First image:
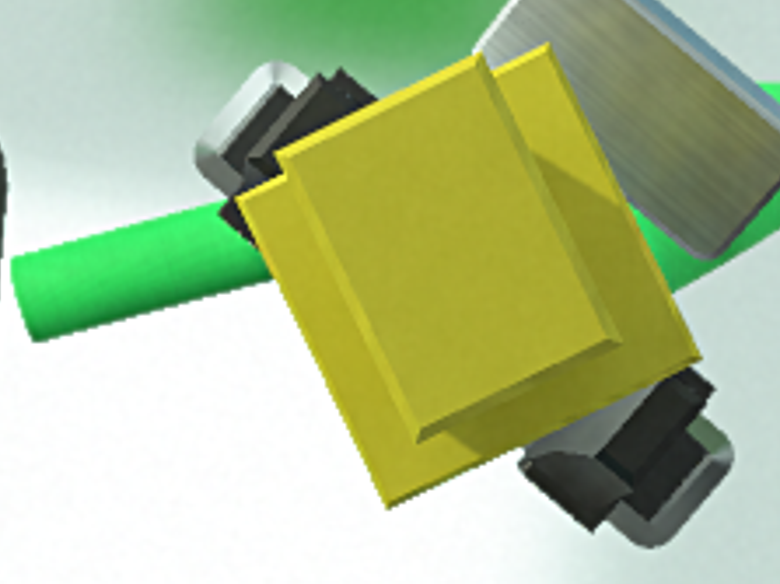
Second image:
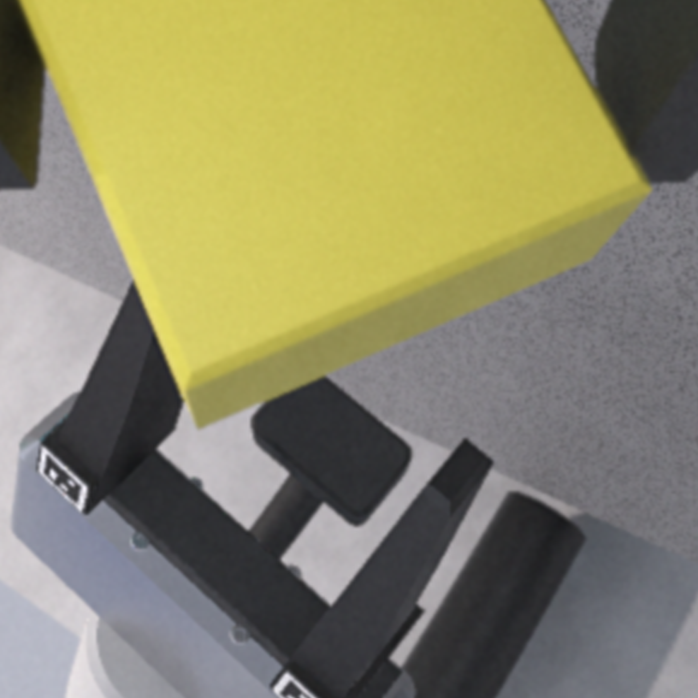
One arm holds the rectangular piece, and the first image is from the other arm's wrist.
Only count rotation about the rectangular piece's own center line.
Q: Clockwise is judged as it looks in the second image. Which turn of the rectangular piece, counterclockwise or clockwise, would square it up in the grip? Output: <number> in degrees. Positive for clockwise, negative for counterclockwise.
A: 23.7

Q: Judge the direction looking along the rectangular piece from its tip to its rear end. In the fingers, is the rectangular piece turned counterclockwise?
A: No

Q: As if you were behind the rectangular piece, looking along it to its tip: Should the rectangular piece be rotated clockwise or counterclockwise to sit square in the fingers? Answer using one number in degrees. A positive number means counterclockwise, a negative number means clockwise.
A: -23.7

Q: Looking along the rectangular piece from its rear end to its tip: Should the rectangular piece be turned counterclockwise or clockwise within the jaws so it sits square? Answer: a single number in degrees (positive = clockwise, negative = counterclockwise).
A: 23.7

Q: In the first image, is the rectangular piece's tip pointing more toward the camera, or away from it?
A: Toward
